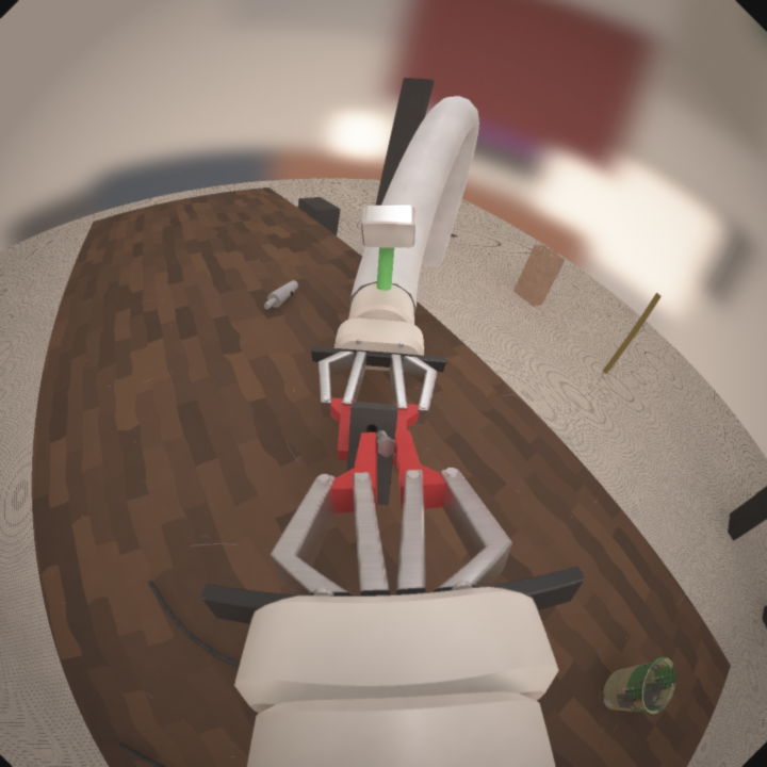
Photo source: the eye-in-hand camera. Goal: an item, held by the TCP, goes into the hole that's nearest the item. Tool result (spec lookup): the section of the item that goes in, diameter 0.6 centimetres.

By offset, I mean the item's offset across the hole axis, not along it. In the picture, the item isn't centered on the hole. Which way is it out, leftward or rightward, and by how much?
Rightward, 5.6 mm
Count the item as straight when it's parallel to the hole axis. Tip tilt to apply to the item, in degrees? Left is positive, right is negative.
-6°
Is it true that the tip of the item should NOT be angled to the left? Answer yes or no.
yes
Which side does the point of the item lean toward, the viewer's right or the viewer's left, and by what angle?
The viewer's left, 6°
